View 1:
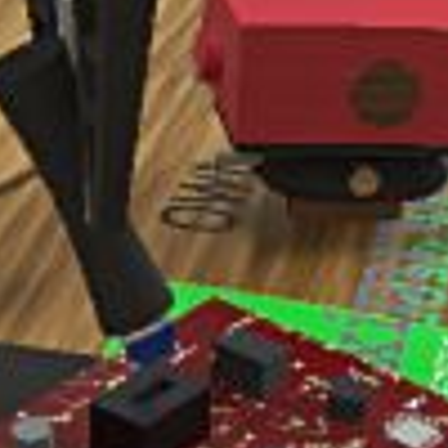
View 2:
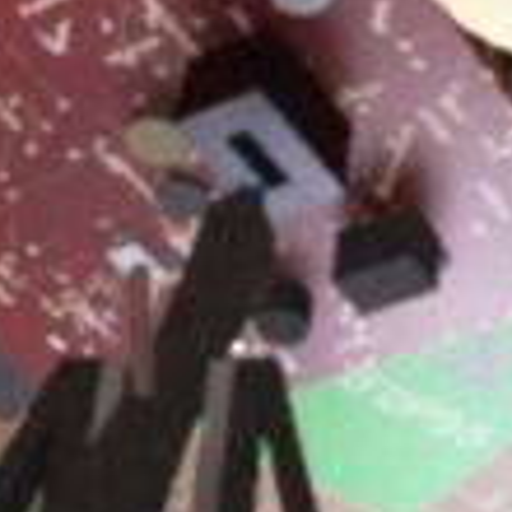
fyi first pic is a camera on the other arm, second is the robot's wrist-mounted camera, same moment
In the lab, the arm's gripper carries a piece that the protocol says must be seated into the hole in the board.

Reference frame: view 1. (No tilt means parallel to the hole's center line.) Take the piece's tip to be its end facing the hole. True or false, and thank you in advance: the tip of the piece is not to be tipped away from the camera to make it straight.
True
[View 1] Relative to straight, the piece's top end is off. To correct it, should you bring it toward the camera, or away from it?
away
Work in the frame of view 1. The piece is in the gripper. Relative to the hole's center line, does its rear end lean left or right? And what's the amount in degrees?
19° left
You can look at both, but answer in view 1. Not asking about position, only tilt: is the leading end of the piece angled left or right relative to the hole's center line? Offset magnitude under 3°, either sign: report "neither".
right
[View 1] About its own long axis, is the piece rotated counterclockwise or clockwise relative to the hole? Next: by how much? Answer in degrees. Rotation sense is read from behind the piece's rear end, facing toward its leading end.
29° clockwise
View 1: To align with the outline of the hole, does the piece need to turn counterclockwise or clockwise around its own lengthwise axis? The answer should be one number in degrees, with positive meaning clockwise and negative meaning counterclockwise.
-29
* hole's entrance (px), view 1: (151, 391)
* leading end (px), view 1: (156, 356)
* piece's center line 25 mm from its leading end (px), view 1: (104, 239)
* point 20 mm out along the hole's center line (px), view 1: (154, 283)
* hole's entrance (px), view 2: (258, 160)
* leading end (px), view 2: (257, 209)
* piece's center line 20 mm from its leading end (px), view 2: (210, 306)
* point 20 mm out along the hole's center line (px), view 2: (228, 311)
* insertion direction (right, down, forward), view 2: [0.06, -0.60, 0.80]
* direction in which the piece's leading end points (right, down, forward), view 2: [0.11, -0.25, 0.96]
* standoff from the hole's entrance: 6.0 mm
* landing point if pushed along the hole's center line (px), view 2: (265, 166)
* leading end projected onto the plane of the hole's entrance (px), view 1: (155, 388)
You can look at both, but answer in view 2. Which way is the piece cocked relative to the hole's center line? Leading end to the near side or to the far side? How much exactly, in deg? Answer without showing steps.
21° to the far side
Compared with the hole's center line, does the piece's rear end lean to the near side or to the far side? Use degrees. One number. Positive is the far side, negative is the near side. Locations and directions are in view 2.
-21
